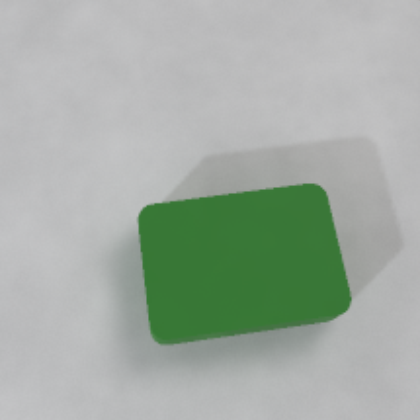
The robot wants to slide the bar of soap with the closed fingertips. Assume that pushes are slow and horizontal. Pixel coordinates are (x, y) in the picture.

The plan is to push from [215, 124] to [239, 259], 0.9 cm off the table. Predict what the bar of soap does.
It slides along with almost no turn.
